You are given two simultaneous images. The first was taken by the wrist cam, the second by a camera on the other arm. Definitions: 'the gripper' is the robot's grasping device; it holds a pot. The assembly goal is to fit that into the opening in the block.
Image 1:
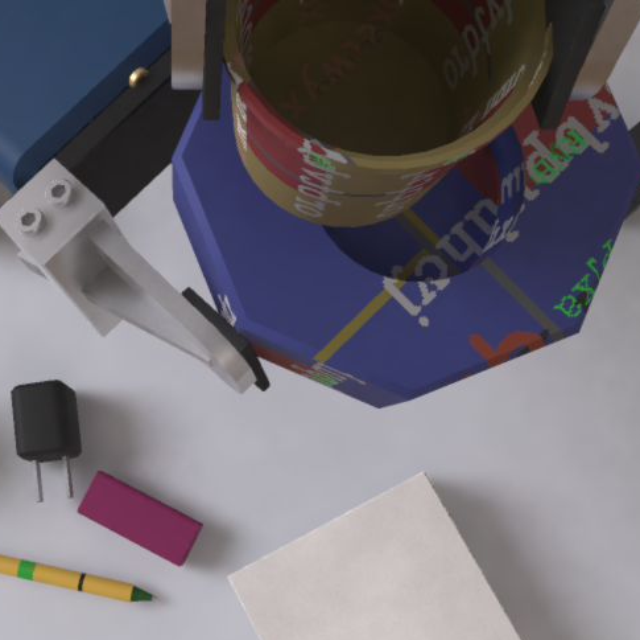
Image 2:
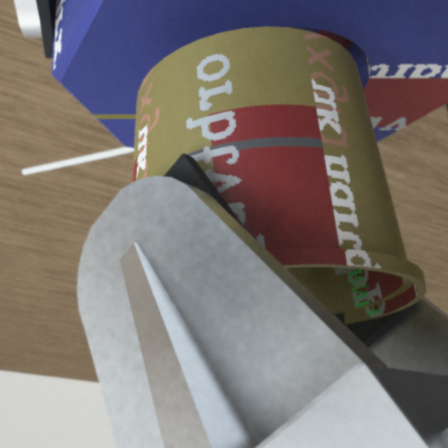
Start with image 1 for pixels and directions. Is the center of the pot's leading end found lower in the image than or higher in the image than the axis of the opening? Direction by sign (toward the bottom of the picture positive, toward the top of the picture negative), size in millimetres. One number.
-5.6
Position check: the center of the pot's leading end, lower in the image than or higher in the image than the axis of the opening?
higher
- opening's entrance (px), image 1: (416,173)
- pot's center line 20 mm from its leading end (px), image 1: (364,63)
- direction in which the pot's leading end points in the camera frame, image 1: [0.00, 0.14, 0.99]
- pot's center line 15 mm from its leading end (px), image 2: (252,179)
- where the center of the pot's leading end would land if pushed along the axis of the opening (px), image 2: (242,45)
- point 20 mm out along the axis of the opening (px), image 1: (449,134)
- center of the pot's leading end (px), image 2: (244,99)
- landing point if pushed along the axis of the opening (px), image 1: (332,142)
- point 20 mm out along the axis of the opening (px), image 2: (270,183)
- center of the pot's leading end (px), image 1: (343,121)
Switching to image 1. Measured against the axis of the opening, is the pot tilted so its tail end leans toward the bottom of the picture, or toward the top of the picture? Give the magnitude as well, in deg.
3 deg up
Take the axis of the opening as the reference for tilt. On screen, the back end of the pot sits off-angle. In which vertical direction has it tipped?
Up
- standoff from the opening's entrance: 10.5 mm
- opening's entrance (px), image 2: (265,88)
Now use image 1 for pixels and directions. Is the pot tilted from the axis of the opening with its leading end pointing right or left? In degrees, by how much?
1 deg right
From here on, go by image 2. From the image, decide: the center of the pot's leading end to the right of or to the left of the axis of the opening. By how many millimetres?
3.7 mm left
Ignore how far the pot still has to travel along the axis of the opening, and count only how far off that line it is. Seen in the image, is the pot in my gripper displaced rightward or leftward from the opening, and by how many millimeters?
Leftward, 3.7 mm
